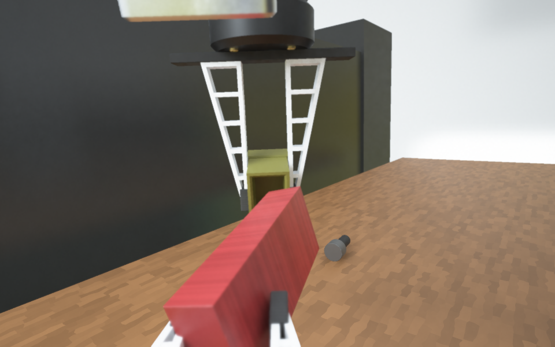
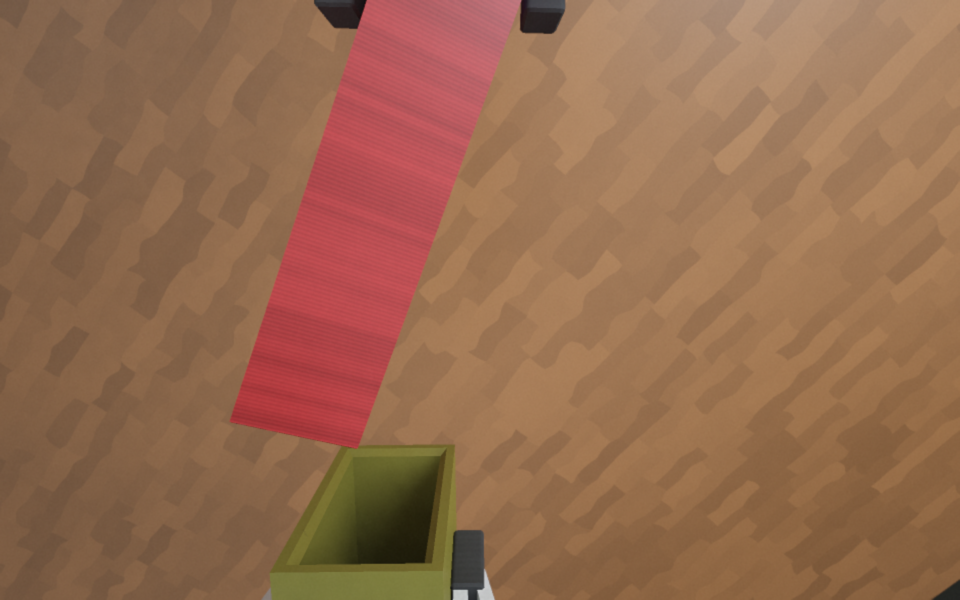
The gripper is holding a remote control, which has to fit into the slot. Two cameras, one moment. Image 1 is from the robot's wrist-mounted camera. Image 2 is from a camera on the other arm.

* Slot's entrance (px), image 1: (269, 206)
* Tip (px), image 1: (294, 219)
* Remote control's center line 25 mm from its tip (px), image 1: (280, 242)
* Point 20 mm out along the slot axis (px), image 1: (269, 221)
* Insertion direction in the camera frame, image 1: [-0.03, -0.33, 0.94]
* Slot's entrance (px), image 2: (381, 495)
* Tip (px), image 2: (299, 387)
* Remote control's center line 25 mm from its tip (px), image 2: (342, 263)
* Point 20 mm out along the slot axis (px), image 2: (377, 398)
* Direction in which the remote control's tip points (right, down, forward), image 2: [-0.35, 0.92, 0.14]
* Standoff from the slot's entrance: 22.9 mm
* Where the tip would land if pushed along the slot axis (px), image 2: (307, 500)
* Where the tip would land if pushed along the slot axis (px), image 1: (291, 203)

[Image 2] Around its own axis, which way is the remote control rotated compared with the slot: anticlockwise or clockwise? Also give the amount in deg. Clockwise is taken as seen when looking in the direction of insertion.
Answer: 16 deg anticlockwise

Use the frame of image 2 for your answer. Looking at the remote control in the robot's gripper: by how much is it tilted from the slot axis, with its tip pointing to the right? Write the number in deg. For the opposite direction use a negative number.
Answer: -21

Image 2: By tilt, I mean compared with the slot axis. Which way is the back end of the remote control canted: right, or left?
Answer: It's canted right.

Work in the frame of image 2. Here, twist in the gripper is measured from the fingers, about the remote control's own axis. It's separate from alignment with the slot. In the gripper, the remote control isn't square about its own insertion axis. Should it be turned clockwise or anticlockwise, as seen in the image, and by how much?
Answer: clockwise, 16°

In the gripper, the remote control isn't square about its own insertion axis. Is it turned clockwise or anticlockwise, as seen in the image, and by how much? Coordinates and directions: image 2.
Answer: anticlockwise, 16°
